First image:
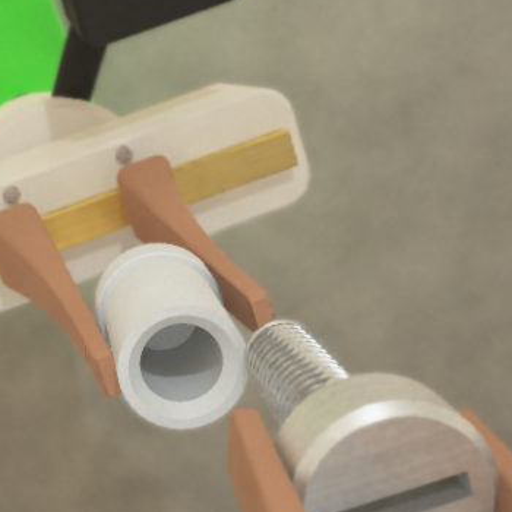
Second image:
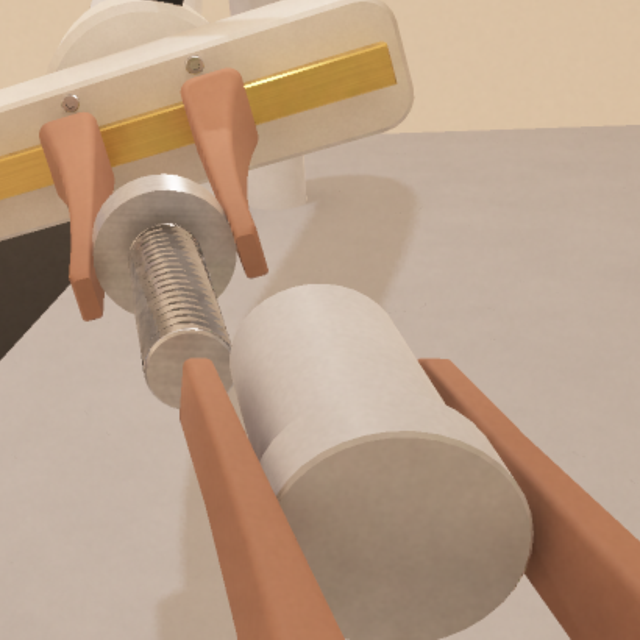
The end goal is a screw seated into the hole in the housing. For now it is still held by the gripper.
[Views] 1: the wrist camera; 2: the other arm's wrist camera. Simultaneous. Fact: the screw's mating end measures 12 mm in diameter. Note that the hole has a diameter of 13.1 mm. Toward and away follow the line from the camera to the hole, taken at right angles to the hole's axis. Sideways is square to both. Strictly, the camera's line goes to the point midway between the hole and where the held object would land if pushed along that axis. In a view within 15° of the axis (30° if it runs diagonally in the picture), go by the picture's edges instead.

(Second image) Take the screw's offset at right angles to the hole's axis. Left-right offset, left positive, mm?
15 mm

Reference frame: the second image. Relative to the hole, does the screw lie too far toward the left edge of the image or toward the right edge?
It lies too far toward the left edge.
